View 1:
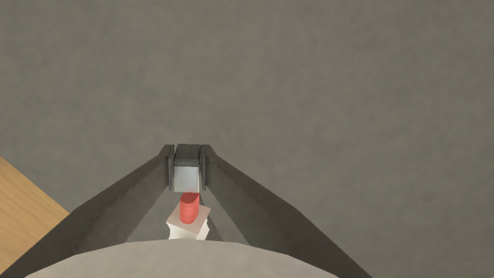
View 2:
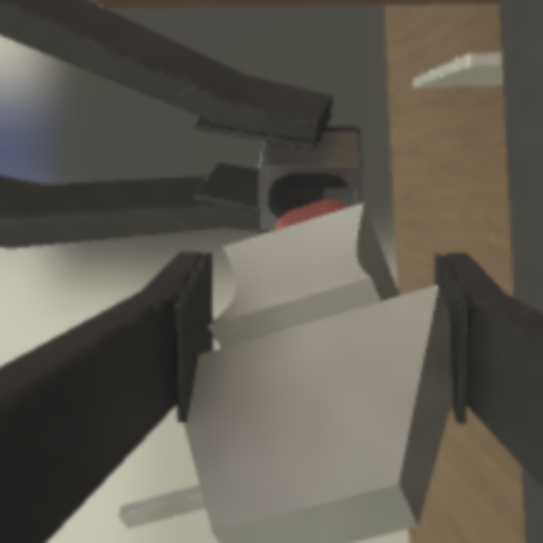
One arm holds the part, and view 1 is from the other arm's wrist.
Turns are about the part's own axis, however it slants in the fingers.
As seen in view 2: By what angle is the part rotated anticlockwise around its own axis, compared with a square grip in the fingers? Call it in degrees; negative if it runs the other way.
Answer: 20

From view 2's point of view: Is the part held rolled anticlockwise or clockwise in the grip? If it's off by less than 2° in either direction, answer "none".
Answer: anticlockwise

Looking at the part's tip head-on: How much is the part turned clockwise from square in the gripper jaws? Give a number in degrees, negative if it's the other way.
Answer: 20

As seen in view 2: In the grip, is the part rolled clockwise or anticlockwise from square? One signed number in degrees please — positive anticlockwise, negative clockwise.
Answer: 20
